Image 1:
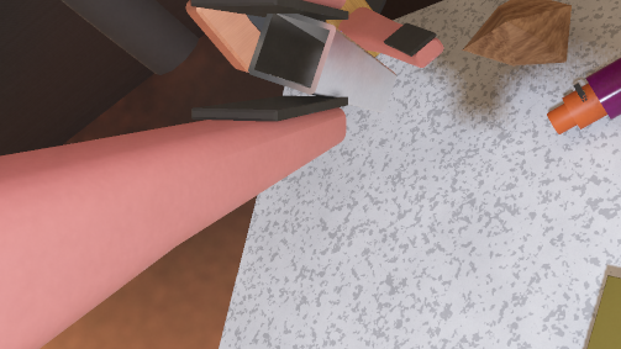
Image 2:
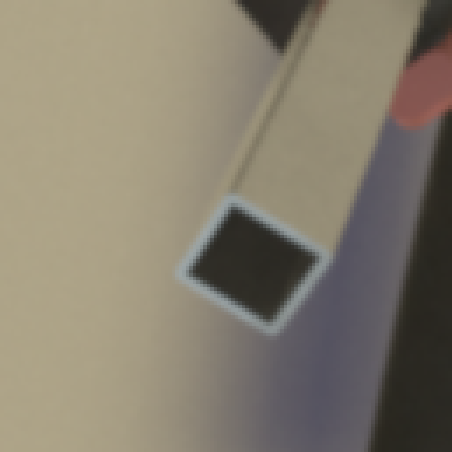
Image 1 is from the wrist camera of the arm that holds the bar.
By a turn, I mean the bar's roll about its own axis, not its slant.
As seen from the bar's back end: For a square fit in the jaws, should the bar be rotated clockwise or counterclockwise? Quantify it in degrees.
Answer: 17° counterclockwise

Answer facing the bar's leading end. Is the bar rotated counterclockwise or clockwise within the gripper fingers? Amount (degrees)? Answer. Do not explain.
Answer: 17° counterclockwise

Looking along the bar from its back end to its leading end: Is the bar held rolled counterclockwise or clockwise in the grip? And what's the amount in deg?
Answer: 17° clockwise

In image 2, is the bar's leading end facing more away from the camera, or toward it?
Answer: toward
